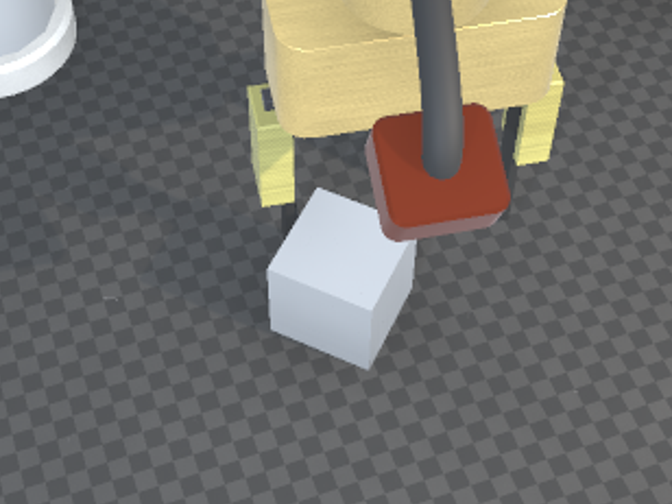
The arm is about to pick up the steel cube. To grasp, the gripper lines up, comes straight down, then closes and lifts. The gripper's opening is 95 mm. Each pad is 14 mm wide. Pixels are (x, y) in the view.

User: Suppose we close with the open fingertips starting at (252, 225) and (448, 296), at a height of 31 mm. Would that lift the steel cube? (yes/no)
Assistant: yes
